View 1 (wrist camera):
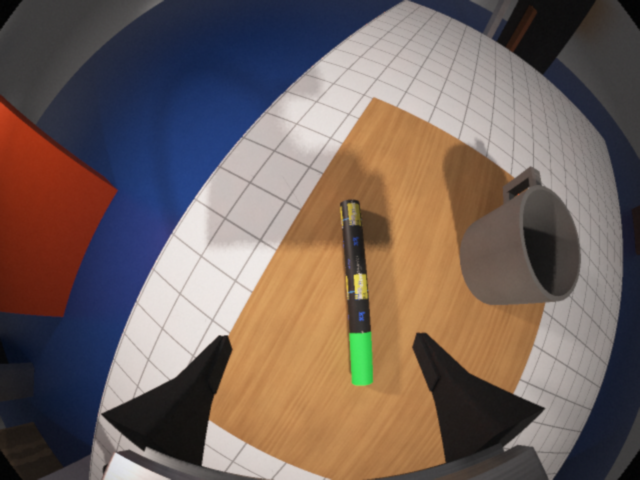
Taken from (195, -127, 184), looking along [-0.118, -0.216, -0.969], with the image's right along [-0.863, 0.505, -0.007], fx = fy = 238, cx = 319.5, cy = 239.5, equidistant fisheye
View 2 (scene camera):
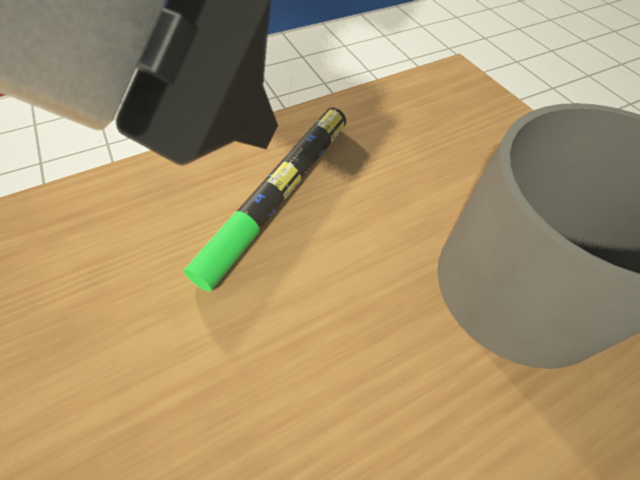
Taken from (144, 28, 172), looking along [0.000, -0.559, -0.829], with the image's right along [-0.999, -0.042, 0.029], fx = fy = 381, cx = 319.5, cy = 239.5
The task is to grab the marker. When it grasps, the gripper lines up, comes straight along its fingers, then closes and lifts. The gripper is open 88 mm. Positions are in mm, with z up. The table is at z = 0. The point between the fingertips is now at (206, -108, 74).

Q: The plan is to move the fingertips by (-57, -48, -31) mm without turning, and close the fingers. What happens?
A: The fingers miss it, and close on air.

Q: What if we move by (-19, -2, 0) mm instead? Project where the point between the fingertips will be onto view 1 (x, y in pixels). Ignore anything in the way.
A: (356, 322)

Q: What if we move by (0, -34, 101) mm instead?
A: (91, 176)

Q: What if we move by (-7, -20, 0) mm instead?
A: (313, 303)

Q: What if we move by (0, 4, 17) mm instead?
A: (327, 362)

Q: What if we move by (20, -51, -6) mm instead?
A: (239, 274)

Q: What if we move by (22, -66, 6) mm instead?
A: (213, 245)

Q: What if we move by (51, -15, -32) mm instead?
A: (238, 351)

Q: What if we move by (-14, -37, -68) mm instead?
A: (313, 276)
